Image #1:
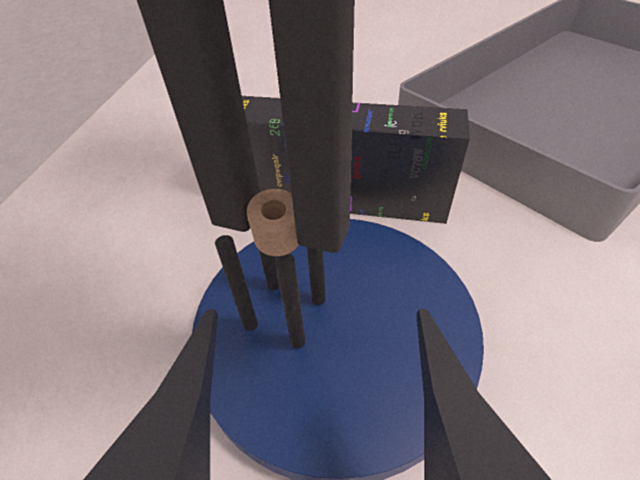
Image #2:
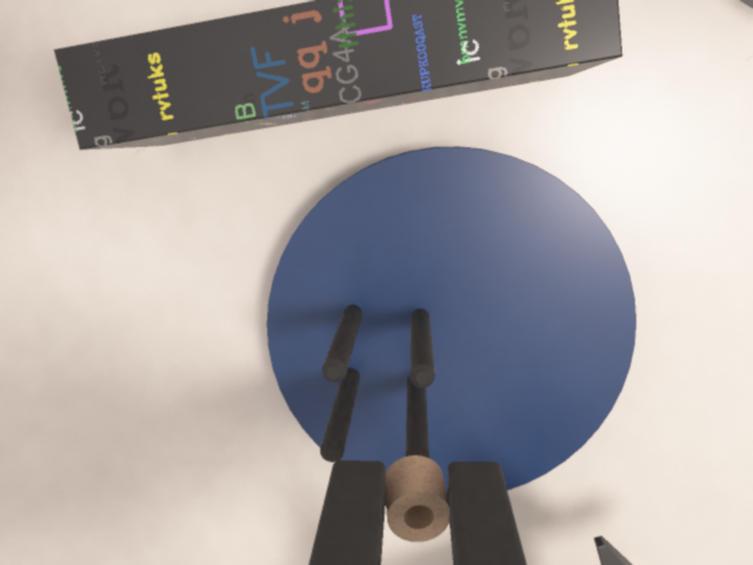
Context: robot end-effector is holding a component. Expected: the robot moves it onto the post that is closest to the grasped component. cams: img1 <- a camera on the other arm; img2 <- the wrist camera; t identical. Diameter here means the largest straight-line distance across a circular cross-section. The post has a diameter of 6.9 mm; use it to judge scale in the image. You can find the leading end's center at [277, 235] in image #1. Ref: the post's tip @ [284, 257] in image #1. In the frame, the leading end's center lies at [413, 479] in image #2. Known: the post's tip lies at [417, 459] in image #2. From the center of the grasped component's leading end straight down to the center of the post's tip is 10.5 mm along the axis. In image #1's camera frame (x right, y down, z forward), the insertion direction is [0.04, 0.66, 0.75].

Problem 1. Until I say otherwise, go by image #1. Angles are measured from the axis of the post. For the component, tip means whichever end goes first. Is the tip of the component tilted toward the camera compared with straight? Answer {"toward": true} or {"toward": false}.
{"toward": false}

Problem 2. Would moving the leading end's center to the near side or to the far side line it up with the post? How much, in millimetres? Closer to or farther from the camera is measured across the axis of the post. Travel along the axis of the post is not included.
1 mm to the near side
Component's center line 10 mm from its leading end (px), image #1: [274, 217]
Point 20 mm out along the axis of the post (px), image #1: [277, 215]
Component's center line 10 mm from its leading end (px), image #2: [417, 505]
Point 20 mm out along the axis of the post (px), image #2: [418, 499]
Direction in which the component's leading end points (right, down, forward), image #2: [-0.04, -0.37, 0.93]
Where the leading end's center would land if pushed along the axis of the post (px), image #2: [413, 459]
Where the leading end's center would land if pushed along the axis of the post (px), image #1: [281, 256]
